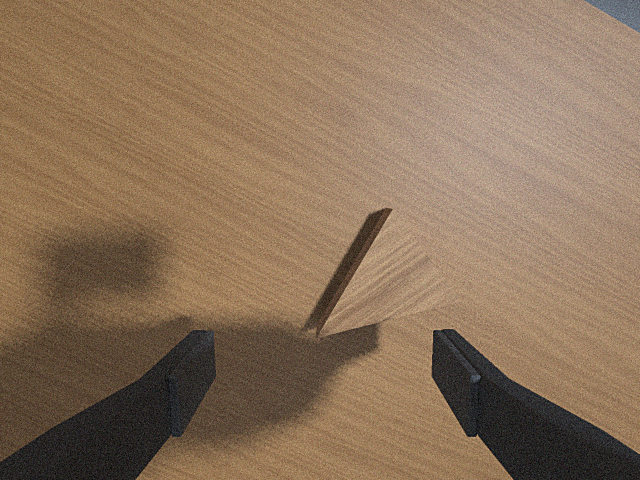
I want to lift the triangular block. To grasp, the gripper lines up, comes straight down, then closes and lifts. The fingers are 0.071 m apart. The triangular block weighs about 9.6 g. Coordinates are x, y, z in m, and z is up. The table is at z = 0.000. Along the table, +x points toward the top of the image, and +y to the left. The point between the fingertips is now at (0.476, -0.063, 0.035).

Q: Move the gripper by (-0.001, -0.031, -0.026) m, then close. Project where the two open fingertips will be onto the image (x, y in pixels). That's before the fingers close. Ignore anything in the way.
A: (312, 325) and (488, 324)

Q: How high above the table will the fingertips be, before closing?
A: 0.009 m

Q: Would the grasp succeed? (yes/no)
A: yes

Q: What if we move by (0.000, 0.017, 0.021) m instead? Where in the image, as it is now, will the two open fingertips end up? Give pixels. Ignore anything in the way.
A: (129, 389) and (394, 389)

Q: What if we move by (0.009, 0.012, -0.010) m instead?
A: (190, 316) and (390, 316)

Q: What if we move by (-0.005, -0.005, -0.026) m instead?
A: (247, 335) and (422, 334)

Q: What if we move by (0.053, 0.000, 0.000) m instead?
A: (208, 191) and (439, 189)
